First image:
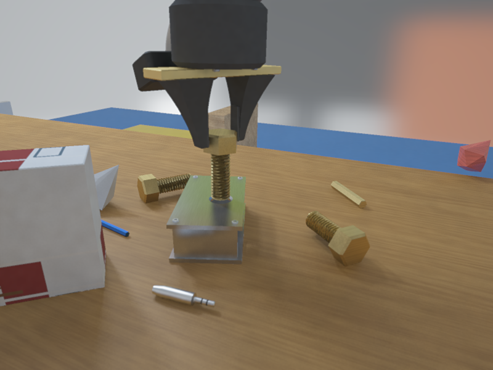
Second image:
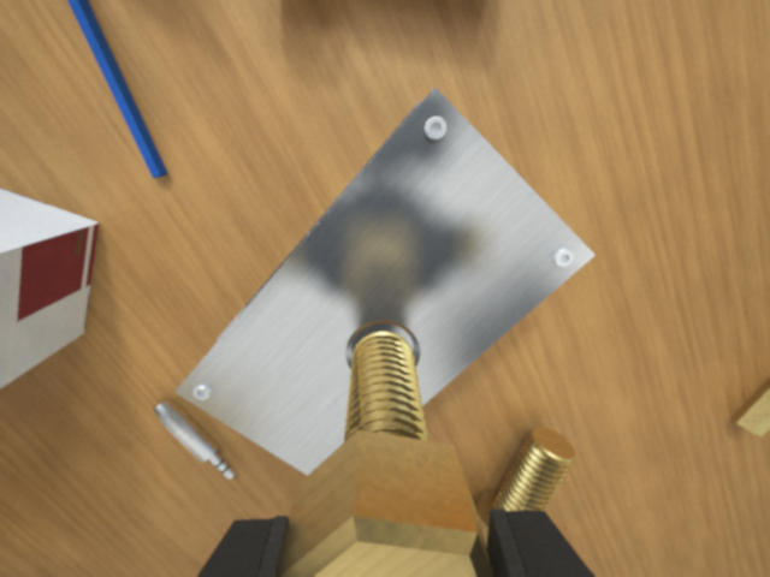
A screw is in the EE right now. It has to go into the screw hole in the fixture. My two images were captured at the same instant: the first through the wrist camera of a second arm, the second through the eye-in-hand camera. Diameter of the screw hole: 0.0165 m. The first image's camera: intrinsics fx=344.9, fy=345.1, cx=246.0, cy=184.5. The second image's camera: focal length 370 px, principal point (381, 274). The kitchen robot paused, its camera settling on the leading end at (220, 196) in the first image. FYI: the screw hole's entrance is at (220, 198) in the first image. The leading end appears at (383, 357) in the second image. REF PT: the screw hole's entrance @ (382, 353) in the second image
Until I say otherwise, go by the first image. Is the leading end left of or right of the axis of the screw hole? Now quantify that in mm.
0.0 mm
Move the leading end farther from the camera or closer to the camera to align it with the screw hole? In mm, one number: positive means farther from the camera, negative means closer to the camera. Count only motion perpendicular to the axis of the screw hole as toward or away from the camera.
0.0
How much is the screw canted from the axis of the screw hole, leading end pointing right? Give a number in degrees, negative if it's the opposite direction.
0
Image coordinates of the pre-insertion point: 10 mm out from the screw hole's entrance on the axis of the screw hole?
(220, 187)
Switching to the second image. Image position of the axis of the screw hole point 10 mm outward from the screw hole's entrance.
(383, 376)
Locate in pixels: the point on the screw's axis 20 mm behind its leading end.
(385, 410)
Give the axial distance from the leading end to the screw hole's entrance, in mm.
1.6
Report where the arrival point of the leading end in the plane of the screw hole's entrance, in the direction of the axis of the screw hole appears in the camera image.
(382, 353)
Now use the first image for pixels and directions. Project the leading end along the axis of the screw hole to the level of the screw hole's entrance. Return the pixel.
(220, 198)
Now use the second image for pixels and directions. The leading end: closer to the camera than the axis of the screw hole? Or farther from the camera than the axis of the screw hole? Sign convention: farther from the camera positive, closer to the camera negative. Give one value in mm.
-0.1
